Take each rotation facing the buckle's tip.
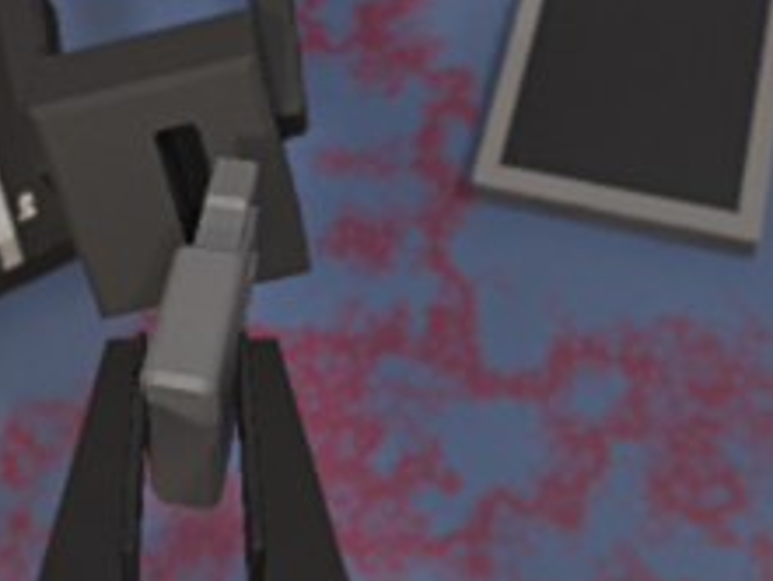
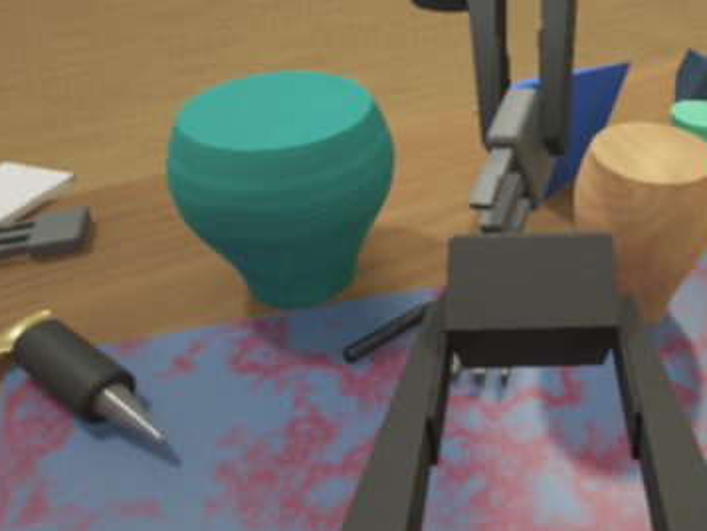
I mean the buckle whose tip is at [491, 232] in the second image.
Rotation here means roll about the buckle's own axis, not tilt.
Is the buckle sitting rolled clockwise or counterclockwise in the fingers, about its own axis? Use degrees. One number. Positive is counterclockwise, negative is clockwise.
-1.9
